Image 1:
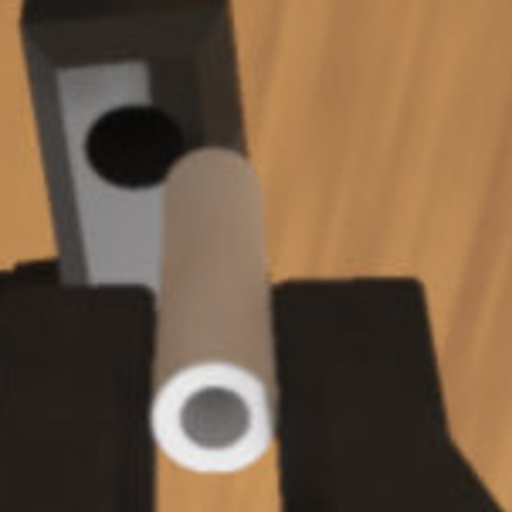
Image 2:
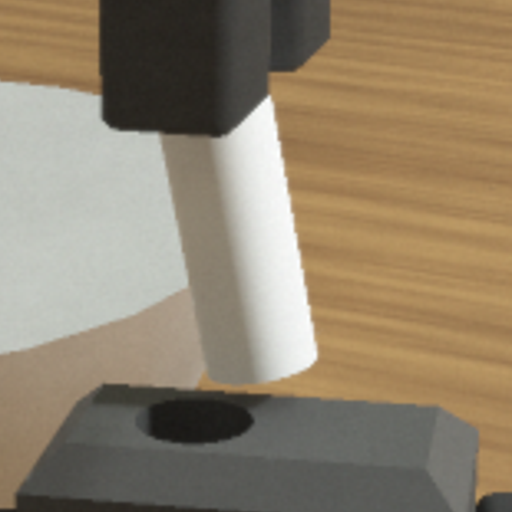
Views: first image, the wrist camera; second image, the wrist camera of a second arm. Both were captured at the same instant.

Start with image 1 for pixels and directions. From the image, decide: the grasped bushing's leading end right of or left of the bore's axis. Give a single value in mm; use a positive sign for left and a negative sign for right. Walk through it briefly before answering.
Leading end at [213, 194], bore at [134, 147]
Gap along the axis ≈ 2.0 mm
Pushed straight in, it lands at [212, 179]
Its miss has a component of 78.2 px right
Scale that way ≈ 13.82 px/mm
Offset = 78.2 / 13.82 = 5.7 mm
Final answer: -5.7

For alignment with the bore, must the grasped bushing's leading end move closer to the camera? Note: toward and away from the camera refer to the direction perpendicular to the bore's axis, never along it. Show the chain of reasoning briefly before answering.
Image 1: leading end at [213, 194], bore at [134, 147]
Image 2: leading end at [261, 364], bore at [194, 420]
Let g be the gap along the axis, d the offset away from image 1's camera, and s the offset to the right in image 1
s ≈ 5.7 mm
In image 1 it looks 3.2 mm out along the axis: 0.54 g + 0.84 d - 0.03 s = 3.2
In image 2 it looks 3.6 mm out along the axis: 0.92 g - 0.12 d + 0.37 s = 3.6
Solving: g = 2.0 mm, d = 2.7 mm
Final answer: Yes

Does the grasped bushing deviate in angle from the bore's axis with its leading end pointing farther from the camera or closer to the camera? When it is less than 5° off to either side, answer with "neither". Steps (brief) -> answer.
If it were straight, the grasped bushing would be seen about 34° from end-on
It's seen about 23° from end-on
Its rear end leans 34 - 23 = 11° closer to the camera, so its leading end points farther from the camera
Final answer: Farther
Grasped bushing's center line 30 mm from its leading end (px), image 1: [214, 402]
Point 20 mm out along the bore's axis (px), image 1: [129, 319]
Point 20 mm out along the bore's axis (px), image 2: [193, 107]
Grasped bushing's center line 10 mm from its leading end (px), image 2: [233, 215]
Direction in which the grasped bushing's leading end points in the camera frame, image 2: [0.18, 0.94, 0.28]
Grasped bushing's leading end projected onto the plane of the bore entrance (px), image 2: [261, 392]

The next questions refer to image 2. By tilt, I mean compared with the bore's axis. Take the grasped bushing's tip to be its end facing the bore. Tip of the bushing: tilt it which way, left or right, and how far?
11° to the left

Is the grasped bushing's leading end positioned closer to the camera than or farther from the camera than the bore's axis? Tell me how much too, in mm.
Farther, 4.7 mm

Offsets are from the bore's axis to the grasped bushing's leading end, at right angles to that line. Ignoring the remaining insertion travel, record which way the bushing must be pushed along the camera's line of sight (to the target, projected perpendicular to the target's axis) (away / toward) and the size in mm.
Toward, 4.7 mm
